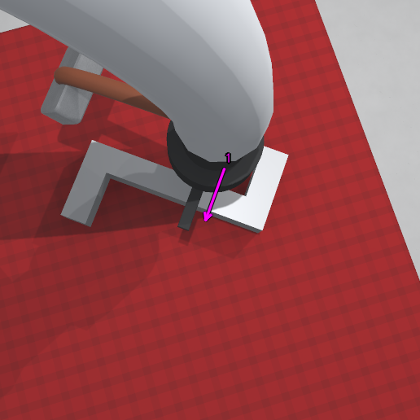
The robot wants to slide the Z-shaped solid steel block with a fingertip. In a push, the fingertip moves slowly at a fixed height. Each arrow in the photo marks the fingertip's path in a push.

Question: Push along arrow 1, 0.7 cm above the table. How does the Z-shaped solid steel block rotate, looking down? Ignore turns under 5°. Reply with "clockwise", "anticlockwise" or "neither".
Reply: clockwise

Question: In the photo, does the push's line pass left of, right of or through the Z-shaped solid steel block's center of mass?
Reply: Right of it
